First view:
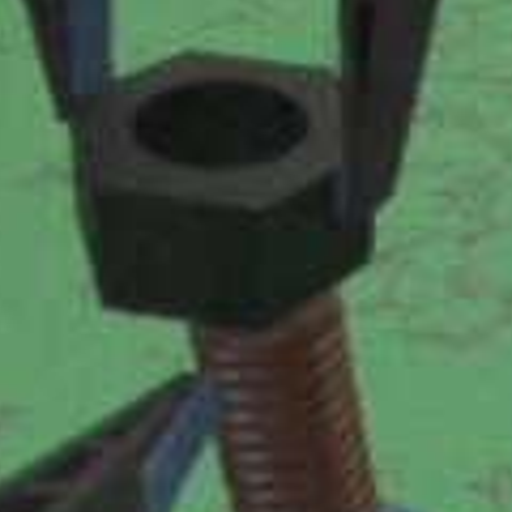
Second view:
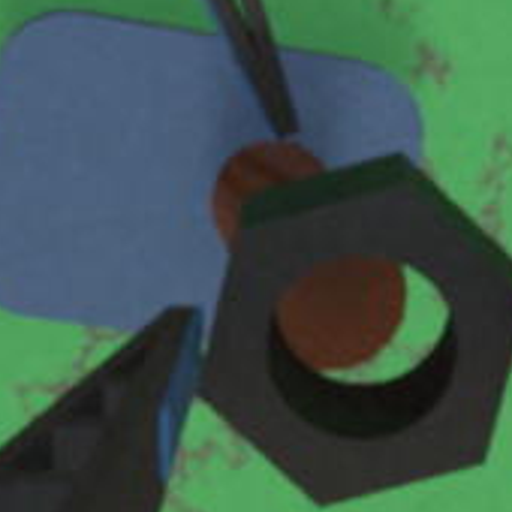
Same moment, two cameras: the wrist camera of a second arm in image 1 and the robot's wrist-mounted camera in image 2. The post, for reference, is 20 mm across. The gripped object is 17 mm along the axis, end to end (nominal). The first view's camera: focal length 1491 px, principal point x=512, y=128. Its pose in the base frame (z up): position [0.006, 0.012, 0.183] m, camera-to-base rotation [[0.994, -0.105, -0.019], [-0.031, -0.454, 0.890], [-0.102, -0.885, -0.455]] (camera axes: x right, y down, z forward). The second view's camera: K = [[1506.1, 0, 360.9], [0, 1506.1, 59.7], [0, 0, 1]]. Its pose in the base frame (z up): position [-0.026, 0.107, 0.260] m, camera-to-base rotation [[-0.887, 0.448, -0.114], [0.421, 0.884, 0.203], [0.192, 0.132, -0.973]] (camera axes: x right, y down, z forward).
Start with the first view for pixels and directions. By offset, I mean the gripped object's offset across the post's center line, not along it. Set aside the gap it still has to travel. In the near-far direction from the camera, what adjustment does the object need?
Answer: Move it farther from the camera.

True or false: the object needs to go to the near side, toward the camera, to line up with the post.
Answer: False

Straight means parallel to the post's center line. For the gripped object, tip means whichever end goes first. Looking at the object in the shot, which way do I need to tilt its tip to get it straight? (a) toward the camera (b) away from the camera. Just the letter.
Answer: a

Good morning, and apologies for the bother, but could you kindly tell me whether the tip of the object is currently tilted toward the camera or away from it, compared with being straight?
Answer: Away

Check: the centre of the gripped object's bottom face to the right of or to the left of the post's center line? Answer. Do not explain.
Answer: Left

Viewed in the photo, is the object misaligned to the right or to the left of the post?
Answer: Left

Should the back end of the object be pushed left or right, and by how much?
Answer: Left, 9°

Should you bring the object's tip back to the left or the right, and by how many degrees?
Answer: The right, 9°
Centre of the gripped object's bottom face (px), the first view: x=223, y=242
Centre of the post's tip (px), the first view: x=261, y=298
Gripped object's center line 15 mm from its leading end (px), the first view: x=221, y=137
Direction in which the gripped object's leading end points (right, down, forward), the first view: [-0.08, 0.85, 0.51]
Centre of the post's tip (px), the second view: x=332, y=298
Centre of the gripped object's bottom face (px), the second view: x=361, y=299
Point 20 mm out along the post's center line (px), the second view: x=363, y=350
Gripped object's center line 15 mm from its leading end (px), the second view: x=361, y=342
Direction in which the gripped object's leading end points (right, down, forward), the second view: [0.00, -0.15, 0.99]
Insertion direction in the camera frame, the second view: [-0.19, -0.13, 0.97]
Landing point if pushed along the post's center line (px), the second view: x=347, y=278
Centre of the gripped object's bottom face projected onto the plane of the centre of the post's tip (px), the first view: x=238, y=307

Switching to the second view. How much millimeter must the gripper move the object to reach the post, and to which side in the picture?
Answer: 1.8 mm to the left
